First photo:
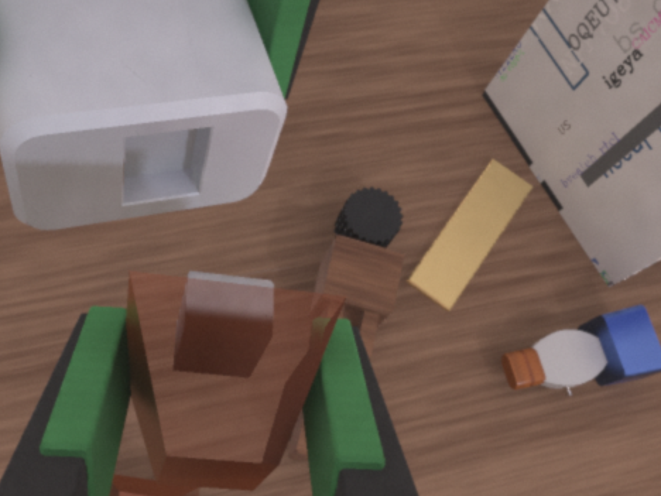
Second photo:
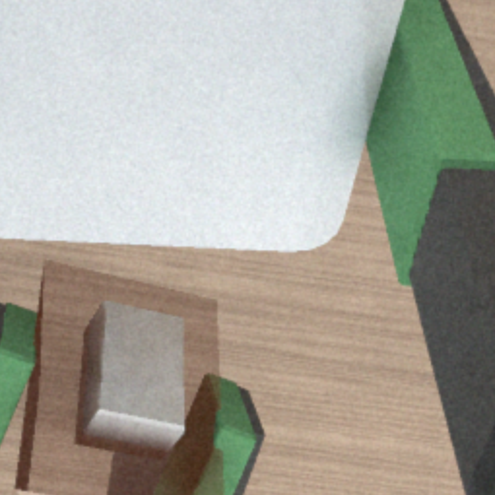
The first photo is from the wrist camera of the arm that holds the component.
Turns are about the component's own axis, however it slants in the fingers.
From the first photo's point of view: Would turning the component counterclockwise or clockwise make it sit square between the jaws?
counterclockwise
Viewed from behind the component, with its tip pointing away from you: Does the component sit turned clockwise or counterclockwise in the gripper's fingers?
clockwise
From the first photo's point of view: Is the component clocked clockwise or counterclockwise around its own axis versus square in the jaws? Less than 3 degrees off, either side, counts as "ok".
clockwise
